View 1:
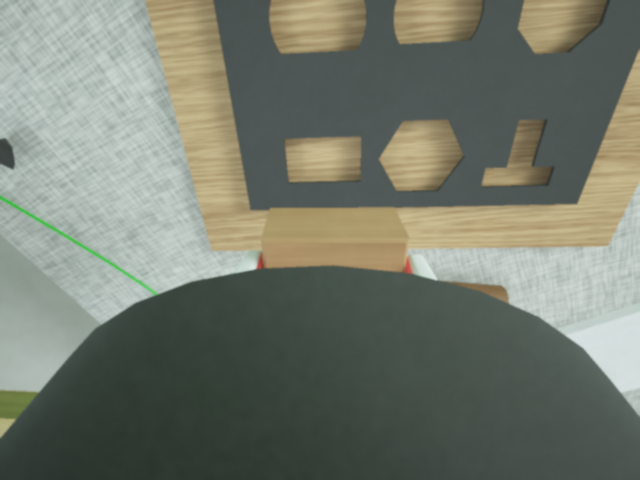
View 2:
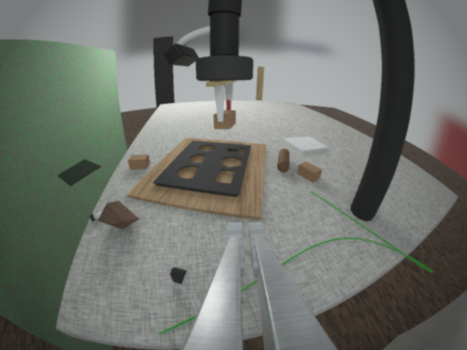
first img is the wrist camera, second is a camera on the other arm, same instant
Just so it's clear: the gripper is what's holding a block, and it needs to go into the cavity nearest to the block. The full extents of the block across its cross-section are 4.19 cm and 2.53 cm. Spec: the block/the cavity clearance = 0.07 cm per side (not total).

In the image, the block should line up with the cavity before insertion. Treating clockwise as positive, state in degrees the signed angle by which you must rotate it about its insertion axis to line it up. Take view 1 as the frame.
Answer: -3°

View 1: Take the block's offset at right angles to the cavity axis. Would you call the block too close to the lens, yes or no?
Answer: Yes

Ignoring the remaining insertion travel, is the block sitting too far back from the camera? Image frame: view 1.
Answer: No.

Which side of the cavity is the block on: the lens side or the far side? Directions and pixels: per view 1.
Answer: the lens side

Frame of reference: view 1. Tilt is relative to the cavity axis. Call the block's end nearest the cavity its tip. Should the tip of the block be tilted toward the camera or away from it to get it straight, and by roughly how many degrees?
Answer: Toward the camera, 4°

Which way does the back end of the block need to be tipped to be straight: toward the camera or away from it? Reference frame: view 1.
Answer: The back end needs to be tipped away from the camera.

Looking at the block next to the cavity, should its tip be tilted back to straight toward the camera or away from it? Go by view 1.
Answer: Its tip should be tilted back toward the camera.

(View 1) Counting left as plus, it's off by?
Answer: -6.4 mm

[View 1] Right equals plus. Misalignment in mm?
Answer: 6.4 mm

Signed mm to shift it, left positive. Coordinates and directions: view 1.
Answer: 6.4 mm
